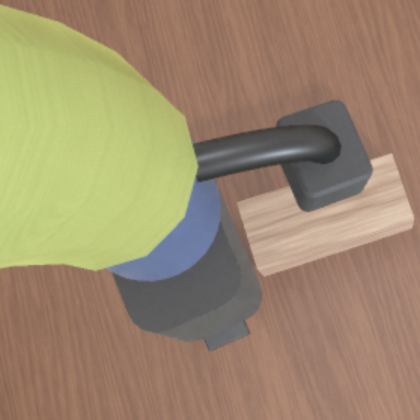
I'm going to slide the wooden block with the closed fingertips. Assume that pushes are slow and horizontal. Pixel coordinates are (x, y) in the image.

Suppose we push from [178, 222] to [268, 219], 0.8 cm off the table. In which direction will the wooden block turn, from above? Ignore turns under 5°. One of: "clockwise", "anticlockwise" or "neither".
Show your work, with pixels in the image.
In the image, it goes mostly right.
The center of mass is at [327, 216].
The push's line passes through the center of mass.
Pushing right, through the center of mass, slides it with almost no turn.
Answer: neither
